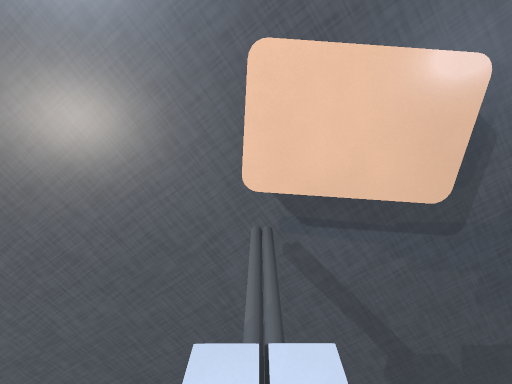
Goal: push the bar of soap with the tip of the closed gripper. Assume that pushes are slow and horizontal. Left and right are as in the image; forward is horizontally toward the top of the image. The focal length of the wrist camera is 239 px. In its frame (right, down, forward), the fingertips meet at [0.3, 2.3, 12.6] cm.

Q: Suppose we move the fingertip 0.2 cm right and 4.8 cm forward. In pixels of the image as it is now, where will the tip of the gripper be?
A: [267, 142]

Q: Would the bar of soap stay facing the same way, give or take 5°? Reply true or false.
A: false
